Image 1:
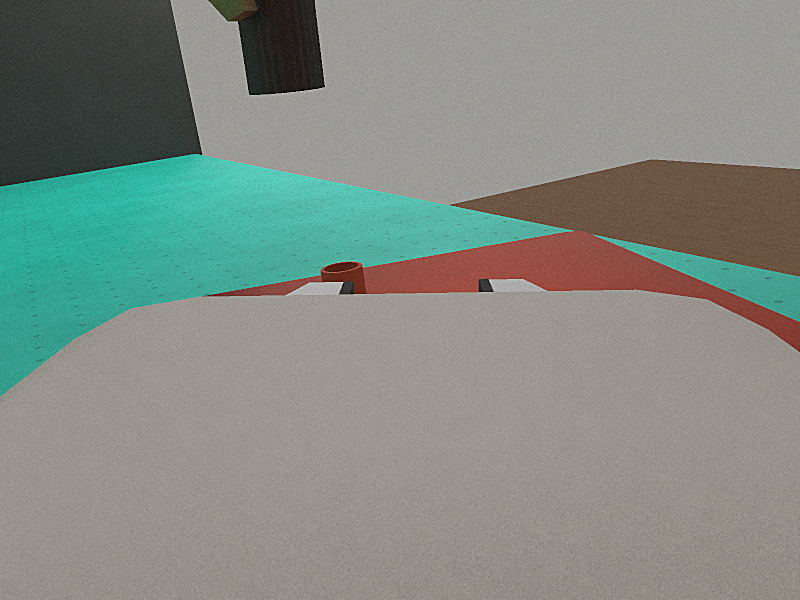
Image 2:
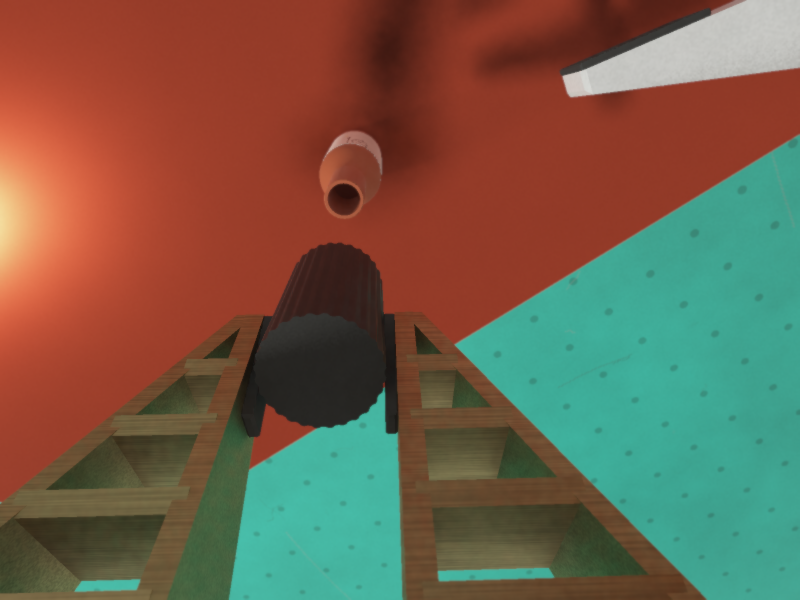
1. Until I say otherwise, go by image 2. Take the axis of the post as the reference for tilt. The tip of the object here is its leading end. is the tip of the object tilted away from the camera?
yes
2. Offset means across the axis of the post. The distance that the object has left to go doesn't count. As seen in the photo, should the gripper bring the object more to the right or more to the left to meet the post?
It should bring it more to the left.
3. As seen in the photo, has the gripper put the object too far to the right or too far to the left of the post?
It has put it too far to the right.
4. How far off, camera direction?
5.5 mm too far from the camera.
